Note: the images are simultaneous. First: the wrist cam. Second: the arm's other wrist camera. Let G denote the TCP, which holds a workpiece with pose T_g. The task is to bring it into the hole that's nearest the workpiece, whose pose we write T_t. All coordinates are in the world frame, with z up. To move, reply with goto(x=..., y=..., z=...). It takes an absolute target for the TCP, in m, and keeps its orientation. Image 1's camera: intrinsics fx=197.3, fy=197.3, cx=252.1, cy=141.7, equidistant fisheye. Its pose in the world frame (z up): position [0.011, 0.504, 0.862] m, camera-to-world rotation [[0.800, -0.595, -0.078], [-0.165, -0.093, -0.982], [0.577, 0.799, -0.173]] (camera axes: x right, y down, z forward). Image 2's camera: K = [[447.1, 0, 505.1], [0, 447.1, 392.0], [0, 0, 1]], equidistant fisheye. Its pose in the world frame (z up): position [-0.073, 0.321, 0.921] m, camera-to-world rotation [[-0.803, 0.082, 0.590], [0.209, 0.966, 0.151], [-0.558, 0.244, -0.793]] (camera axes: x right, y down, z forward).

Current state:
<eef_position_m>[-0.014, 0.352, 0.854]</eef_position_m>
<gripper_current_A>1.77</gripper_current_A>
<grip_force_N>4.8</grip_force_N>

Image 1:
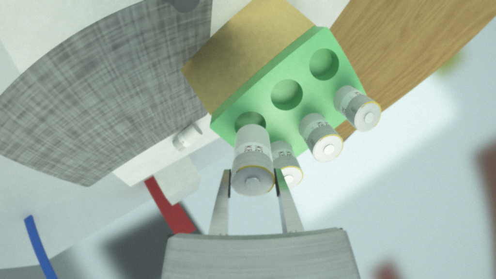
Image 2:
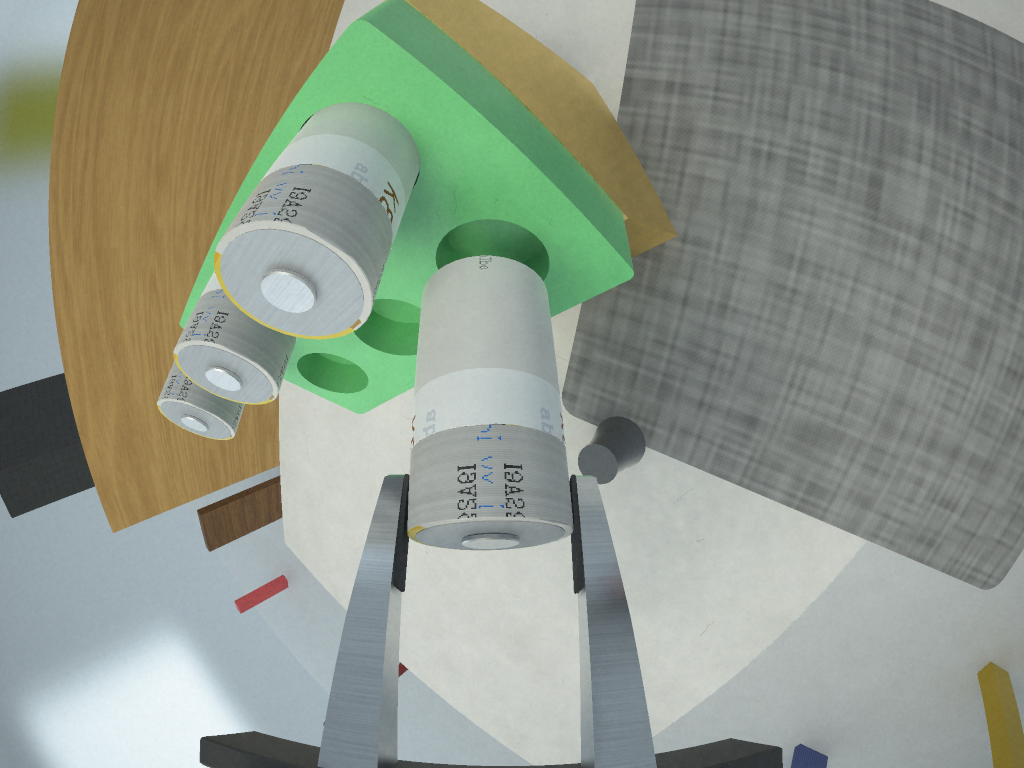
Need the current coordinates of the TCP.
[-0.014, 0.352, 0.854]

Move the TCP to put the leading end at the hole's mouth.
goto(x=-0.009, y=0.341, z=0.840)

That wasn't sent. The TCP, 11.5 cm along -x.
goto(x=-0.129, y=0.352, z=0.854)
